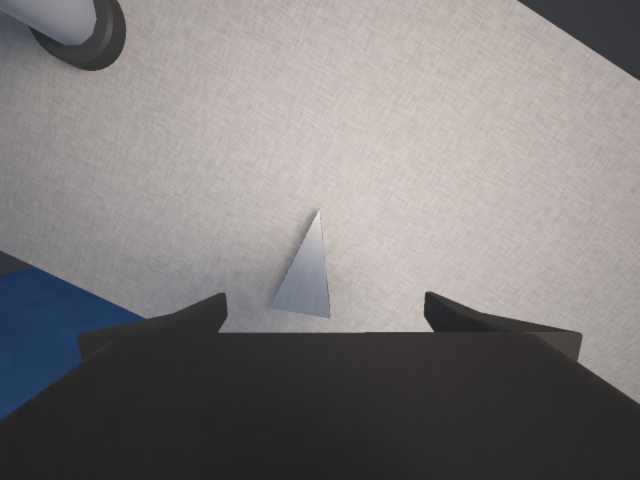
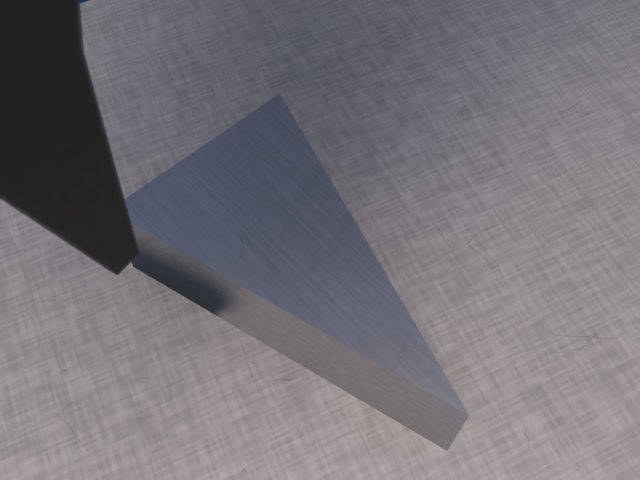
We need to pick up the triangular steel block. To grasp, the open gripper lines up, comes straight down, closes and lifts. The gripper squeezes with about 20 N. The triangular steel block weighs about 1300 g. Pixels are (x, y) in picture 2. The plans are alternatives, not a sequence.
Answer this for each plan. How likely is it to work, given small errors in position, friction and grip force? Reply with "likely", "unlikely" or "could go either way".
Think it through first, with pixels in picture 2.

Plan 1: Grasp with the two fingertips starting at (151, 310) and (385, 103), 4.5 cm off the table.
Way in: clear.
Between the pads: nothing. They close 0.6 cm short of it.
Answer: unlikely

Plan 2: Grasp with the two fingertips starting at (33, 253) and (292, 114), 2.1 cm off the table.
Way in: clear.
The fingers overlap it by 1.8 cm from their tips.
They meet a corner or a slope.
That's too steep for friction to hold.
Answer: unlikely
